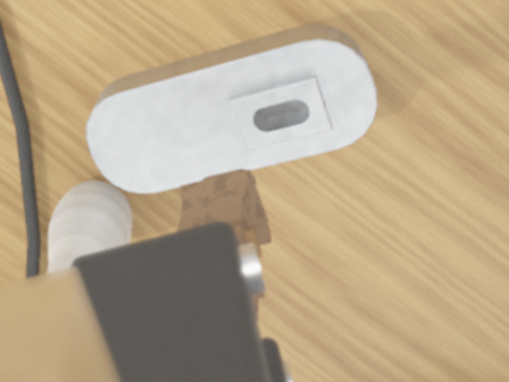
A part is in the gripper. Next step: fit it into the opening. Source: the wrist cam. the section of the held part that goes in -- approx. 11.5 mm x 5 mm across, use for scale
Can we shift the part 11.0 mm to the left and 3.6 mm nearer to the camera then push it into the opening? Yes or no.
No. That move goes the wrong way. Swing the part's back end 3 degrees to the right and 3 degrees further from the camera, pivoting on its tip. Move the part 11.0 mm to the right and 3.6 mm nearer to the camera. Then push it straight in.
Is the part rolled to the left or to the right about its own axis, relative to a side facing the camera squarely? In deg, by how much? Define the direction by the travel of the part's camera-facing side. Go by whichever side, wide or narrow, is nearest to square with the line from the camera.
27 degrees left
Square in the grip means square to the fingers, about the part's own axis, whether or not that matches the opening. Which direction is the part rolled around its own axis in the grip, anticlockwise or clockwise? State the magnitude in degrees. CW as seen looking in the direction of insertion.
5 degrees anticlockwise
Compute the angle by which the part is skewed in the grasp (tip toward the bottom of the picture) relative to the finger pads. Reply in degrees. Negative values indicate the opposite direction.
3
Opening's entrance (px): (281, 116)
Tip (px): (227, 183)
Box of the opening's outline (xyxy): [252, 99, 309, 131]
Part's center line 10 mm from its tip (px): (222, 212)
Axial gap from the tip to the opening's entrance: 21.4 mm
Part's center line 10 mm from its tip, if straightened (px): (225, 214)
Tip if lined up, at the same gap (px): (285, 169)
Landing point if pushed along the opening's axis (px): (230, 129)
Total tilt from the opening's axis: 4 degrees
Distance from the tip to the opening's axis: 11.6 mm
